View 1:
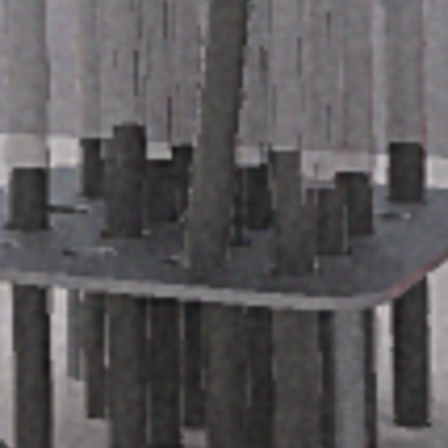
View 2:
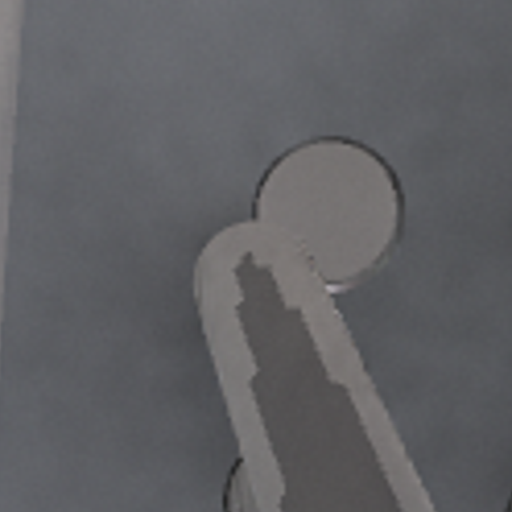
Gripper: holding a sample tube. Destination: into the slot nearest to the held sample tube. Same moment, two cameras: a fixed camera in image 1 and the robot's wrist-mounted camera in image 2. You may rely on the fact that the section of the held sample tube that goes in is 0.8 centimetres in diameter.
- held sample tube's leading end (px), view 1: (205, 264)
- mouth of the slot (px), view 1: (190, 260)
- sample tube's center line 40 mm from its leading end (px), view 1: (226, 38)
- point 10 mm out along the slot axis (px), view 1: (188, 204)
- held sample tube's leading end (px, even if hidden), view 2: (253, 278)
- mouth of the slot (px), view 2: (328, 215)
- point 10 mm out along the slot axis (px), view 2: (341, 234)
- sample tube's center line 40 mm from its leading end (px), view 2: (326, 466)
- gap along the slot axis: 0.6 mm
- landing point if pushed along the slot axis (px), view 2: (252, 277)
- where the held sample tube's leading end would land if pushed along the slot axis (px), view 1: (205, 267)
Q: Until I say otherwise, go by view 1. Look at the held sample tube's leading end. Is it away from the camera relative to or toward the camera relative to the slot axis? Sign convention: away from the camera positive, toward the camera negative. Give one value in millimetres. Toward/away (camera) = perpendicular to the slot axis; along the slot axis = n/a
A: -5.7
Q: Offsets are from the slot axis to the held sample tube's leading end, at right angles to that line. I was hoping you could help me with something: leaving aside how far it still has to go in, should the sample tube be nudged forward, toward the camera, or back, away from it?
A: back
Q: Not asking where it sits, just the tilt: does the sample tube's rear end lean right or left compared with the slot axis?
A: right
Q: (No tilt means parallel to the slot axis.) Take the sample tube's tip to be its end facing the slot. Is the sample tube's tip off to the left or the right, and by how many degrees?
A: The left, 7°
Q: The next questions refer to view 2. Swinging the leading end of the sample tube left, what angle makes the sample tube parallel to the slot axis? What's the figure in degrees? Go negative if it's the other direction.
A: -2
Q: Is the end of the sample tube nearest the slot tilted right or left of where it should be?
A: left
